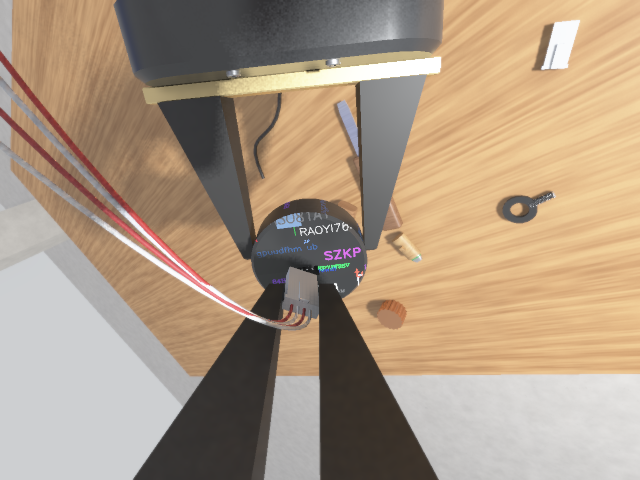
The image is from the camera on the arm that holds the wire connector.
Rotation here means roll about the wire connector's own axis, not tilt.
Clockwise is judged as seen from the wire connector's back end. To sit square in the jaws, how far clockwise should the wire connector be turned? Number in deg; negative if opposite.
-21
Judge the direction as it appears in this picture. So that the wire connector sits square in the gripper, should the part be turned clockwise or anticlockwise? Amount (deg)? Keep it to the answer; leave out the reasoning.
Anticlockwise, 21°
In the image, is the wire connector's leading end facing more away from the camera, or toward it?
Away
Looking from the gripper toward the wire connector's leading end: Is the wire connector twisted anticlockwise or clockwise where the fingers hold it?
Clockwise
